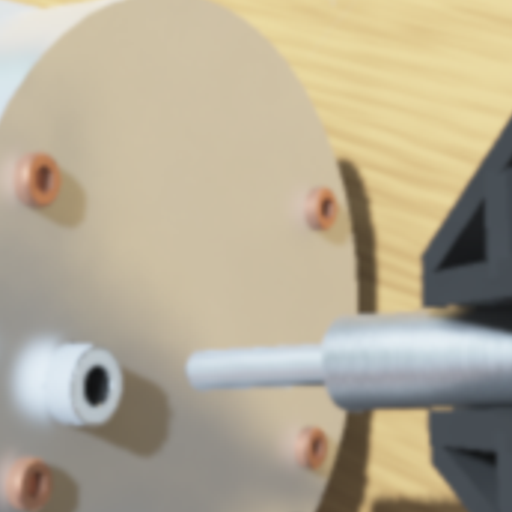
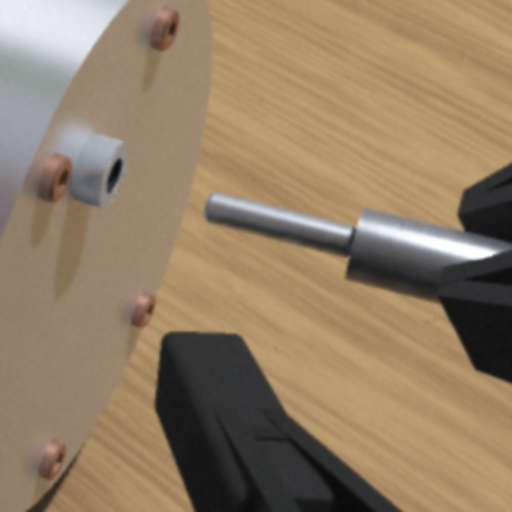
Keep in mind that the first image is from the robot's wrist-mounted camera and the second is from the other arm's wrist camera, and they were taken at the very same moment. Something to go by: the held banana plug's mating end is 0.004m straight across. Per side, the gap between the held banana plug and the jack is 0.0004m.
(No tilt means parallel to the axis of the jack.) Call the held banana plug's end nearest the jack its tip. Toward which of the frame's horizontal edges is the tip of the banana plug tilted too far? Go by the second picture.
Toward the bottom edge

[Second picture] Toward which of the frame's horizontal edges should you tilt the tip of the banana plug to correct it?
Toward the top edge

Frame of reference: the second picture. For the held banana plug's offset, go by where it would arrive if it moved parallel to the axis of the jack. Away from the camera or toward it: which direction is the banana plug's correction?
Toward the camera.

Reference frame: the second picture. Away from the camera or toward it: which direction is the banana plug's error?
Away from the camera.

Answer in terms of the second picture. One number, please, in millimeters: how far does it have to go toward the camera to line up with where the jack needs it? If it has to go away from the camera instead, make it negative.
+3.1 mm

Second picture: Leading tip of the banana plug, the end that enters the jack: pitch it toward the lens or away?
Away
